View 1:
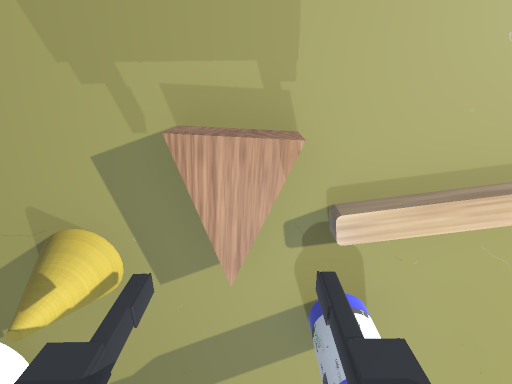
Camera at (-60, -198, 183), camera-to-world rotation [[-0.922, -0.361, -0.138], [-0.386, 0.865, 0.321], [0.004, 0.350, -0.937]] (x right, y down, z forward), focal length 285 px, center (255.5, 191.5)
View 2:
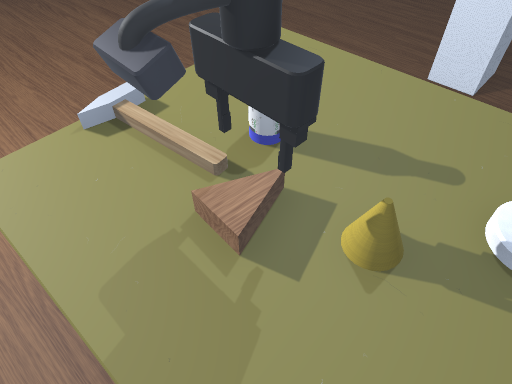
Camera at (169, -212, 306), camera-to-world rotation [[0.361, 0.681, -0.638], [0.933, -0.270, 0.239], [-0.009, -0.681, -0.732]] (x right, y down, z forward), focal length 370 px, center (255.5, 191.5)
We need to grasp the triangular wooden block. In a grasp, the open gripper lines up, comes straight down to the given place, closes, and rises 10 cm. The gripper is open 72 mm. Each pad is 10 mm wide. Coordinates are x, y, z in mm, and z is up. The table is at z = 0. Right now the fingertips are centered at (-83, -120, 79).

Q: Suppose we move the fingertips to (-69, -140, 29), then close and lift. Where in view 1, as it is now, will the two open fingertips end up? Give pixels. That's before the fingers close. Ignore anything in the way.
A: (168, 193) and (293, 191)

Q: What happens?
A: It's held firmly, and lifts cleanly.
